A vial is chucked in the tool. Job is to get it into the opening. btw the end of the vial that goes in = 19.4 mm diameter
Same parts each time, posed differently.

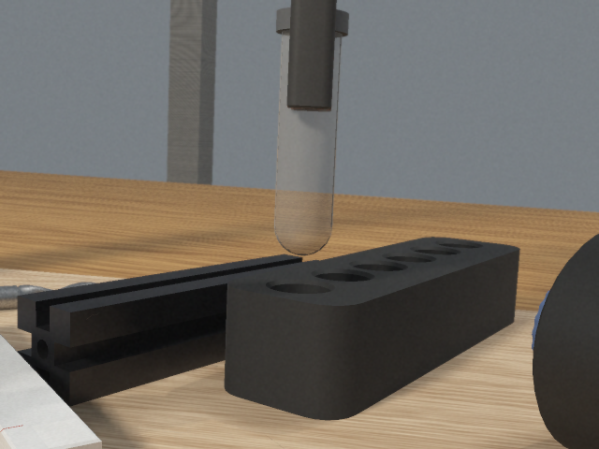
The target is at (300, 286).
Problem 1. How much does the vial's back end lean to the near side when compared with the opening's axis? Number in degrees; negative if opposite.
0
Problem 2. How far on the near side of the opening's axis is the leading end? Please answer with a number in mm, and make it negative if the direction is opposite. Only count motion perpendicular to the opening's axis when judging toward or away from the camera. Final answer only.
0.0
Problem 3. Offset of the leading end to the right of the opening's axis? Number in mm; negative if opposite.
0.0
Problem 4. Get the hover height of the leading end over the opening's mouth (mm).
10.7 mm

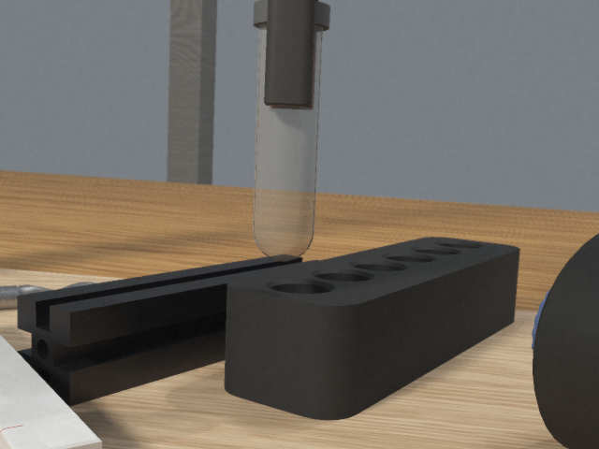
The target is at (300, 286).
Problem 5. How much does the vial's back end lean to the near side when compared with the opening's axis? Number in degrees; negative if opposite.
0
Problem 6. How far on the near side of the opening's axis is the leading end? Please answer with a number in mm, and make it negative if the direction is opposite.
12.8
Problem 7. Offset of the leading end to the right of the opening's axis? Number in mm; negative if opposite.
-6.3
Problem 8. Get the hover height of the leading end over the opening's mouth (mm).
10.8 mm

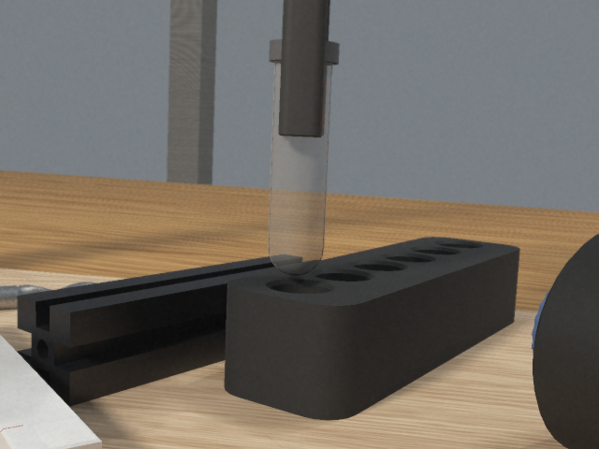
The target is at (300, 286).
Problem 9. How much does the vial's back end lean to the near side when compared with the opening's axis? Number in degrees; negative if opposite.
1
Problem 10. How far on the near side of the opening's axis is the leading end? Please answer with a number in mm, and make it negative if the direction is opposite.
-8.6
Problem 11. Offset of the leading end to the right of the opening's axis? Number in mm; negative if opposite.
-2.2
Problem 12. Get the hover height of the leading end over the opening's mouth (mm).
2.1 mm

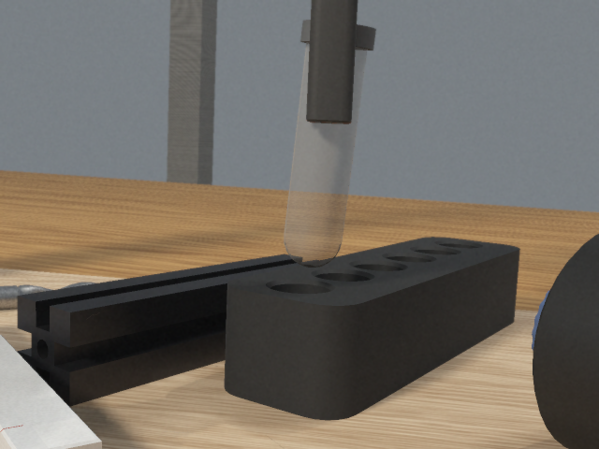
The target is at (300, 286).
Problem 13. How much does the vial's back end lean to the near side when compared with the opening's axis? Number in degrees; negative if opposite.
4
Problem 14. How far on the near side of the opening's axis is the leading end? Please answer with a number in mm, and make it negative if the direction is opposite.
0.0
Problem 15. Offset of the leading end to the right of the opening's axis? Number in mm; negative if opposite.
2.7
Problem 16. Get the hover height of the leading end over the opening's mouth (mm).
7.0 mm

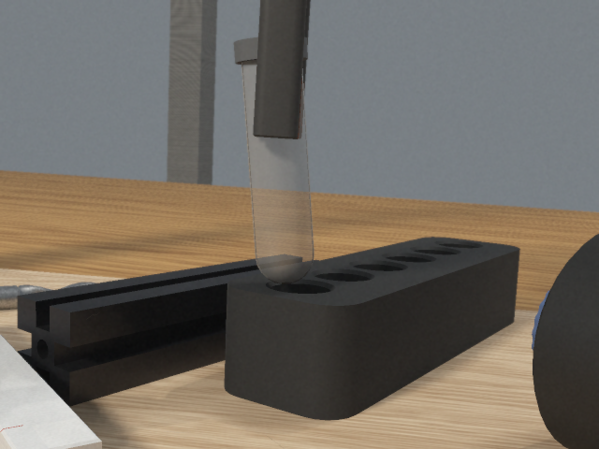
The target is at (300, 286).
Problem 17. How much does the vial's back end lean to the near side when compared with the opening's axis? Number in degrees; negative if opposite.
0
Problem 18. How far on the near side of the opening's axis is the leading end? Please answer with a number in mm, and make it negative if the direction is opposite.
3.5
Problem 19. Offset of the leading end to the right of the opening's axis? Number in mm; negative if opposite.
-4.7
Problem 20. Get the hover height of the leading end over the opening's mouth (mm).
1.5 mm
